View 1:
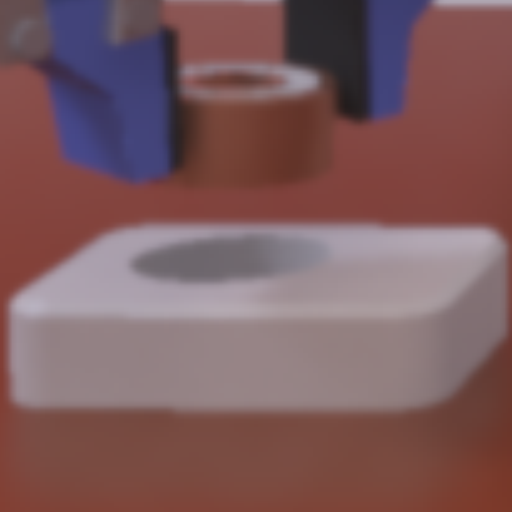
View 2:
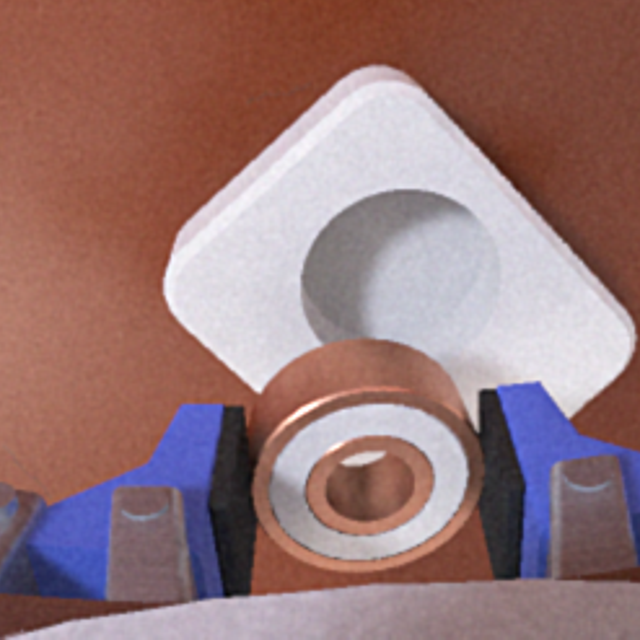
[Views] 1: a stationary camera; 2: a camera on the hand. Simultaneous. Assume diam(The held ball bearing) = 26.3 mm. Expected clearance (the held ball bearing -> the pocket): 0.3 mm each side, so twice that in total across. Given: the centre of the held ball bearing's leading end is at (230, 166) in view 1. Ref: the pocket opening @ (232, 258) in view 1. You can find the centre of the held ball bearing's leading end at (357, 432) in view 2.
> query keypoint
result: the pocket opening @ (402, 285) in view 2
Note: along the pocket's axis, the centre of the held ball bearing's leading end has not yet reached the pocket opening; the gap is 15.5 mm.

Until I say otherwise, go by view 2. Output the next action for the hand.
Tilt the held ball bearing's tail end 2 degrees toward the camera, pivoting on its leading end. Move the held ball bearing 10.0 mm right and 10.8 mm toward the camera. Then guide it straight in.
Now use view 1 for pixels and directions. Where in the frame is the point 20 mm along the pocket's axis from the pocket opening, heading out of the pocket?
(230, 111)
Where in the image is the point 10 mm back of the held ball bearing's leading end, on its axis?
(233, 91)
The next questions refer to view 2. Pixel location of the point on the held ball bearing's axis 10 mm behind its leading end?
(368, 480)
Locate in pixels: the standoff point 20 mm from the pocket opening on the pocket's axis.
(426, 353)
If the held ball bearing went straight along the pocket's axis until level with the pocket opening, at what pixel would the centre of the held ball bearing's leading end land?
(347, 373)
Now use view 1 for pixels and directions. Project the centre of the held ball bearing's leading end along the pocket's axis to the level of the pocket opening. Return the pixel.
(232, 284)
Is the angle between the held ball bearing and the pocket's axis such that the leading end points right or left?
left
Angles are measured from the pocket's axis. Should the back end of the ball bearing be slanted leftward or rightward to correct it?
It should be slanted leftward.
